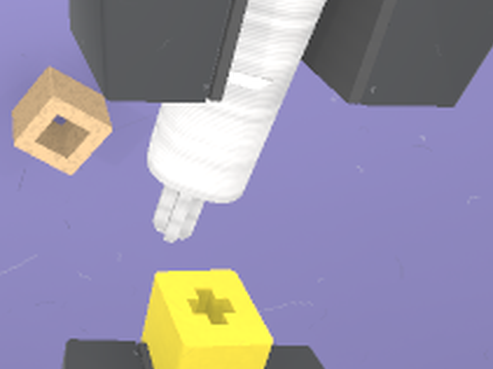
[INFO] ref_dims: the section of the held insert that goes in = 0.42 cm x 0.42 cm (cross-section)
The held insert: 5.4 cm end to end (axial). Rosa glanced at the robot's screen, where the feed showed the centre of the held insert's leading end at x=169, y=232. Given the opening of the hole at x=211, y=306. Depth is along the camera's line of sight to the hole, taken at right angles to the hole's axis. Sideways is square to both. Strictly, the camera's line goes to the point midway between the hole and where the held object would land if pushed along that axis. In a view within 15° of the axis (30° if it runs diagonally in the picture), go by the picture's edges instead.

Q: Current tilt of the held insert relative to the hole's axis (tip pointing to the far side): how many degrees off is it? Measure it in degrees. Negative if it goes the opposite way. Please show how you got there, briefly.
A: If it were straight, the held insert would be seen about 47° from end-on
It's seen about 44° from end-on
Its rear end leans 47 - 44 = 3° to the near side, so its tip points to the far side
Answer: 3
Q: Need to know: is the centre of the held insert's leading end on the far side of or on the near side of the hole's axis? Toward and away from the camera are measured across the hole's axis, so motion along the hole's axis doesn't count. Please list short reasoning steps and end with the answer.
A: Tip at x=169, y=232, hole at x=211, y=306
Gap along the axis ≈ 5.9 mm
Pushed straight in, it lands at x=161, y=268
Its miss has a component of 17.3 px to the far side
Scale that way ≈ 6.46 px/mm
Offset = 17.3 / 6.46 = 2.7 mm
Answer: far side
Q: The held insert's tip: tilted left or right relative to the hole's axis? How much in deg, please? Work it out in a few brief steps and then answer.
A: Tip at x=169, y=232
30 mm back along its center line: x=248, y=18
If it were straight, that would be at x=219, y=0
The difference has a component of 32.7 px right
At about 11.64 px/mm, that's 32.7 / 11.64 = 2.8 mm
Its rear end leans asin(2.8 / 30) = 5° that way, so its tip points left
Answer: 5° left
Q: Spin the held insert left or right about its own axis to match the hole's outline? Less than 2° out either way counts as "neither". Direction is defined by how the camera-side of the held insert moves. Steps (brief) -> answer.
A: Across its tip, its midline runs from x=157, y=227 to x=182, y=236
Matched to the hole, that would run from x=157, y=232 to x=181, y=232
So it's rolled about 26° left
Answer: right
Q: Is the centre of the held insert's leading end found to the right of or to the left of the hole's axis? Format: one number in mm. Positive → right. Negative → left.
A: -5.9
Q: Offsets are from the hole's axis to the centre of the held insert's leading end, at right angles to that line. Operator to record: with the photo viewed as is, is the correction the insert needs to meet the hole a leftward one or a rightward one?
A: Rightward
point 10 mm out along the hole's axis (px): x=228, y=240
